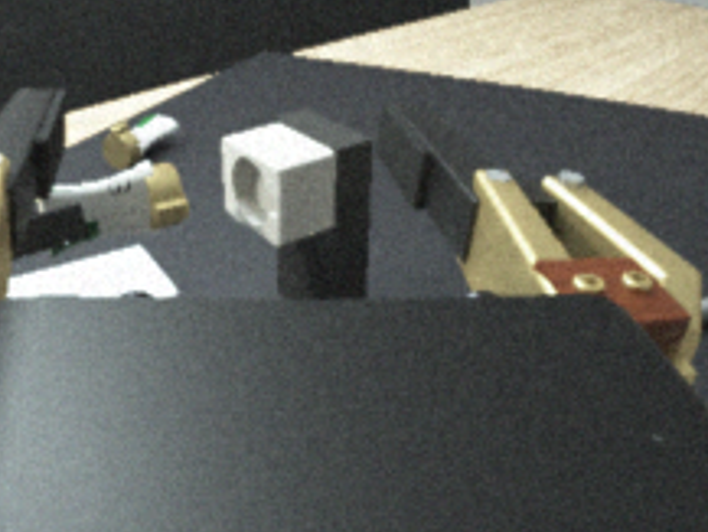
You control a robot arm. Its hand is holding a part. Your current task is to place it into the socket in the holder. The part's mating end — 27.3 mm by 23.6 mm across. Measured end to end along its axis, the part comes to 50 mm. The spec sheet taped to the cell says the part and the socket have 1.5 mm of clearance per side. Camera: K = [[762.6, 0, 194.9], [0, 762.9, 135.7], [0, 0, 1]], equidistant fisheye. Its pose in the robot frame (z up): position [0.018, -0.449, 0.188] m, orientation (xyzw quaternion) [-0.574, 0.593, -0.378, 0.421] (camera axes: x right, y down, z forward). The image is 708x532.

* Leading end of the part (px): (174, 193)
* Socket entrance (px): (249, 191)
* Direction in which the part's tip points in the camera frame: [0.93, -0.19, 0.31]
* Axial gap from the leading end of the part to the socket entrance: 24.4 mm
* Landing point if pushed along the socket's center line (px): (231, 176)
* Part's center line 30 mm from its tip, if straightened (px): (100, 214)
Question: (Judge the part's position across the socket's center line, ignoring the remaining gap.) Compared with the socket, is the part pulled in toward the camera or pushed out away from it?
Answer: Pushed out
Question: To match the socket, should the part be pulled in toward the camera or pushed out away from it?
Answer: Pulled in
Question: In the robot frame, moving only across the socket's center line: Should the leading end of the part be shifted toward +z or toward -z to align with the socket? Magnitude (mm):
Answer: -z, 0.8 mm
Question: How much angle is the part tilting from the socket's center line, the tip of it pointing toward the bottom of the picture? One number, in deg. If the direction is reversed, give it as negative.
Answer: +3
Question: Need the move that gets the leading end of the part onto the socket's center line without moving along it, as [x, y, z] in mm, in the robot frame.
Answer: [-12.0, -6.7, -0.8]
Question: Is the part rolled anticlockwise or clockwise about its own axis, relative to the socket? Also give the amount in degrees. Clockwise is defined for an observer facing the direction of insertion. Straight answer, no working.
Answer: Clockwise, 1°
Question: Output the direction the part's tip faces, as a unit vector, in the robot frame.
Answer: [0.37, -0.93, 0.01]
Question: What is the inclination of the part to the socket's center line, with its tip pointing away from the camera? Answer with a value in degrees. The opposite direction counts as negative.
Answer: -6
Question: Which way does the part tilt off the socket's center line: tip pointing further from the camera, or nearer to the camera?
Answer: Nearer
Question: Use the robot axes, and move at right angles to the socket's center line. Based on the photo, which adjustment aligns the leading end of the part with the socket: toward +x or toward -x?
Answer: -x
